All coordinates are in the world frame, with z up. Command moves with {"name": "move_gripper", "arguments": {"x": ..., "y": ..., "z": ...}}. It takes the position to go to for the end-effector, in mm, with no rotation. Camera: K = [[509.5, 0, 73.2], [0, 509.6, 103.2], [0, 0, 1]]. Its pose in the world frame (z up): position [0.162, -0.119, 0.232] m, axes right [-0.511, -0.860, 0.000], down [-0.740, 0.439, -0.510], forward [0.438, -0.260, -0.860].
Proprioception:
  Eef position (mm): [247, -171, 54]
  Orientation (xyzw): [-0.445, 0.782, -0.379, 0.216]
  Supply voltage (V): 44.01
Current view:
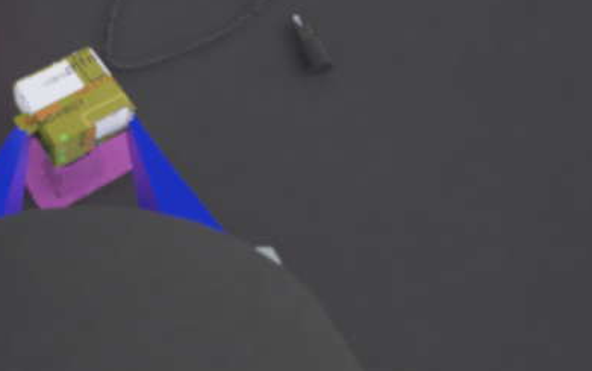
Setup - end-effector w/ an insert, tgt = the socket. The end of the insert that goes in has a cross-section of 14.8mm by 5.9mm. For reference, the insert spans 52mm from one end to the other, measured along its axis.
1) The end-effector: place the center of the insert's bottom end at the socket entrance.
{"name": "move_gripper", "arguments": {"x": 248, "y": -172, "z": 54}}
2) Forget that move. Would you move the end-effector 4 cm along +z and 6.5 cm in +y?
{"name": "move_gripper", "arguments": {"x": 247, "y": -106, "z": 94}}
